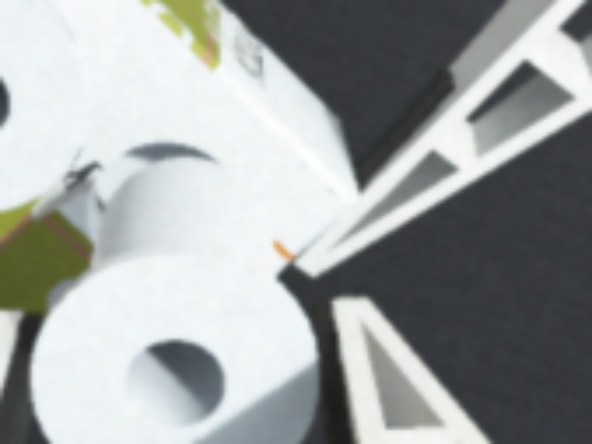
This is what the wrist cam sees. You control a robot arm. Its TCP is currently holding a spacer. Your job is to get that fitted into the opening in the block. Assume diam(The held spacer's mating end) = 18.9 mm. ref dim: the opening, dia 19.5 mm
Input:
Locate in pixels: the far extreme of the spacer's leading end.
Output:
(178, 312)
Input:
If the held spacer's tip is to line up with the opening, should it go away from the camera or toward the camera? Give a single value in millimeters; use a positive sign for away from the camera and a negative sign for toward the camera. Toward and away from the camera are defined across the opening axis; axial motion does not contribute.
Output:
5.0
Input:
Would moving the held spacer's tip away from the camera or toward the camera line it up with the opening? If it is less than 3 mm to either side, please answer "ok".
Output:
away
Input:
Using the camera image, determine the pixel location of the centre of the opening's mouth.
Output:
(165, 215)
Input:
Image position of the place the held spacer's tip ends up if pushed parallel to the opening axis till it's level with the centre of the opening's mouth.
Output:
(189, 179)
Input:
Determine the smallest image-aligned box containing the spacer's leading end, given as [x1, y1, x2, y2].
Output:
[99, 158, 270, 312]
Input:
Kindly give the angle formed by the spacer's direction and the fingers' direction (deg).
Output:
0 degrees
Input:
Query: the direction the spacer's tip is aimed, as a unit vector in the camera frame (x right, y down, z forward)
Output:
[-0.02, -0.33, 0.94]
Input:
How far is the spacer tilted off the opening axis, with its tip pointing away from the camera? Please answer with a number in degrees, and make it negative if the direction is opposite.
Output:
-2
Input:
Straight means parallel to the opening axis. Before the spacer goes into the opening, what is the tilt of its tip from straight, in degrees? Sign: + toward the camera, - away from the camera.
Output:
+2°
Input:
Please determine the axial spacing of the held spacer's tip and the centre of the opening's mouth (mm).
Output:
17.6 mm
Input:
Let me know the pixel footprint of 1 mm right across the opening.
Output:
8.1
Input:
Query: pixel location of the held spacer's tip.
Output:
(185, 237)
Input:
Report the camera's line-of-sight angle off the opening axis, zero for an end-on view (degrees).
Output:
23 degrees
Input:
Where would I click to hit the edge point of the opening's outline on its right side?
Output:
(243, 222)
